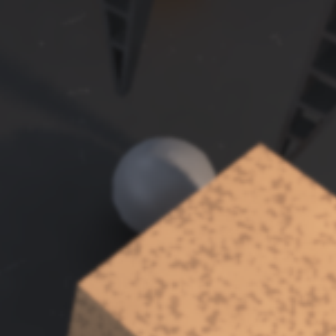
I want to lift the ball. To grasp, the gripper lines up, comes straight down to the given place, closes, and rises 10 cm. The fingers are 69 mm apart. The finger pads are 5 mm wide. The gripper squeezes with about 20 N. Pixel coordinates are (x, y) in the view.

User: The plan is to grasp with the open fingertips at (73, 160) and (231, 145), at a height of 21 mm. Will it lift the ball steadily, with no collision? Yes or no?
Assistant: No
